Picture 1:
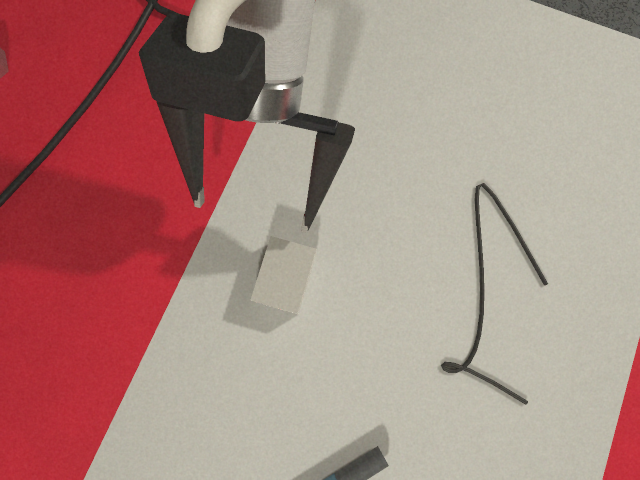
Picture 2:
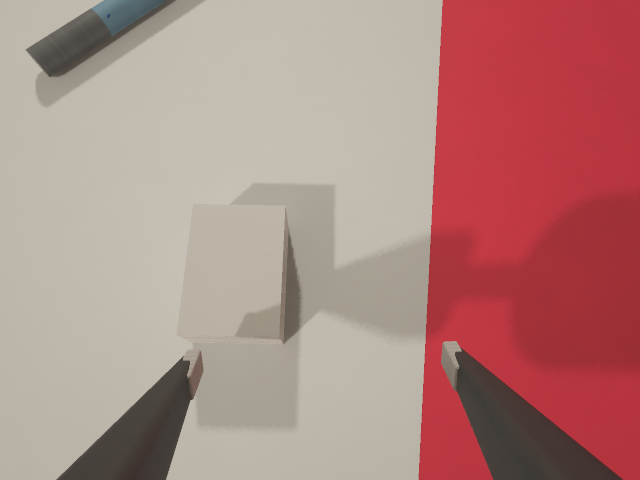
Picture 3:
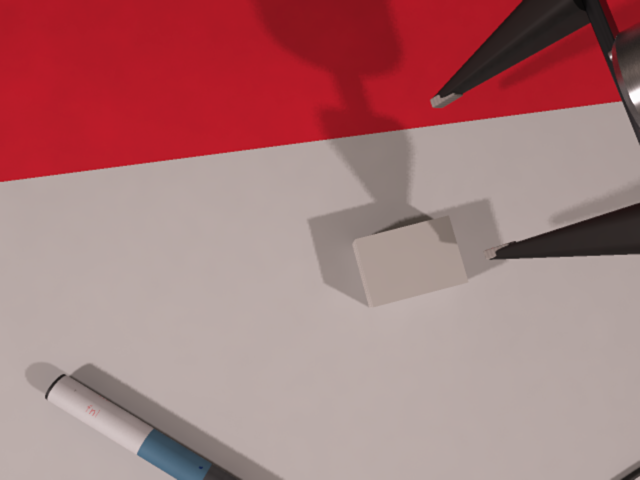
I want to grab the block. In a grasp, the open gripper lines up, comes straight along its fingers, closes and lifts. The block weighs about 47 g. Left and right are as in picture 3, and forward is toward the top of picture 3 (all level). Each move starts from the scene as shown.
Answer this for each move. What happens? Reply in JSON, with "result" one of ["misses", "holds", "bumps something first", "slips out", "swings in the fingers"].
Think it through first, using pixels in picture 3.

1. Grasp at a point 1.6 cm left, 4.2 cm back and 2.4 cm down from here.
Open fingertips: (403, 191) and (449, 327)
Their height above the table: 1.4 cm
Way in: clear.
The fingers overlap it by 1.5 cm from their tips.
Width at the pads: 3.9 cm
Once gripped, the pads press on it head-on.
Weight: about 47 g
Center of mass: (407, 262)
The pads can hold that.
Answer: {"result": "holds"}

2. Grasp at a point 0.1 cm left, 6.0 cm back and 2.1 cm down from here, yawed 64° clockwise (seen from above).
Open fingertips: (402, 339) and (504, 240)
Their height above the table: 1.7 cm
Way in: clear.
The fingers overlap it by 0.6 cm from their tips.
They meet a corner or a slope.
That's too steep for friction to hold.
Answer: {"result": "slips out"}
